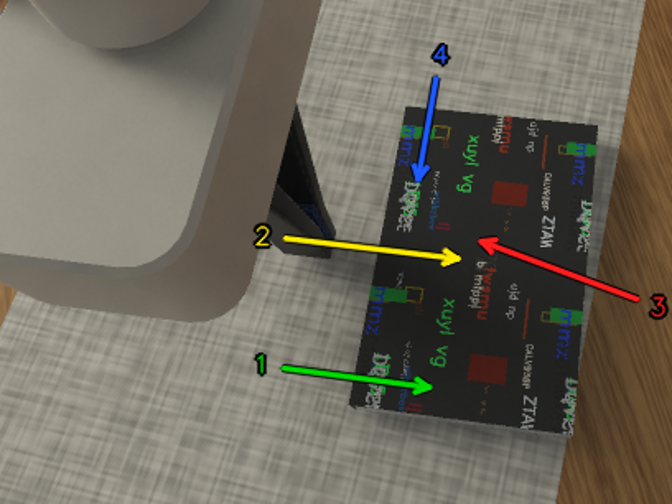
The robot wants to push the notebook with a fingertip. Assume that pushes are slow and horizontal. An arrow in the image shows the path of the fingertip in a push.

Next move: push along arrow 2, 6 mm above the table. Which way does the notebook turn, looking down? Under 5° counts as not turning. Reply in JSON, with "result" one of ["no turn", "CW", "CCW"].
{"result": "no turn"}

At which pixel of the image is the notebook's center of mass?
[481, 260]

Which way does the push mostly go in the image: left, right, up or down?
right
